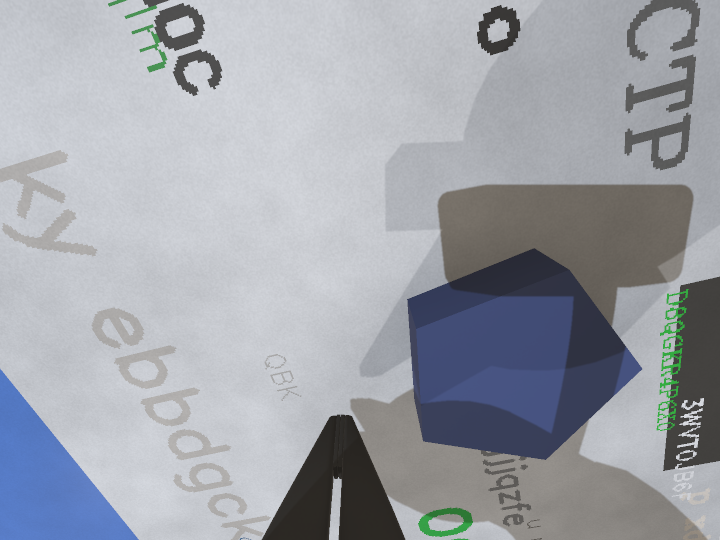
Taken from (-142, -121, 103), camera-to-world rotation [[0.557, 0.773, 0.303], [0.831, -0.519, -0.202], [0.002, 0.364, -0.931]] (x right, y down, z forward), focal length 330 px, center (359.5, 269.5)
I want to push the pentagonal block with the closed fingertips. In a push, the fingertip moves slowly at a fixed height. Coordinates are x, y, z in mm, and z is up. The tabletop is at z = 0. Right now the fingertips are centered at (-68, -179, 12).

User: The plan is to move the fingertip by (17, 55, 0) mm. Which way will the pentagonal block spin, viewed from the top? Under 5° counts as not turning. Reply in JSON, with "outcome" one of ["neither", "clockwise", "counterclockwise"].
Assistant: {"outcome": "counterclockwise"}

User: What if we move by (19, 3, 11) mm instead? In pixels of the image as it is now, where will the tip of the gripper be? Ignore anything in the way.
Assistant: (379, 475)

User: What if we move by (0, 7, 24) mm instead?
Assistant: (357, 476)

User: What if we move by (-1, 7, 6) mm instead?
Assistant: (357, 424)

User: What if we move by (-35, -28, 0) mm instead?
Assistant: (216, 389)
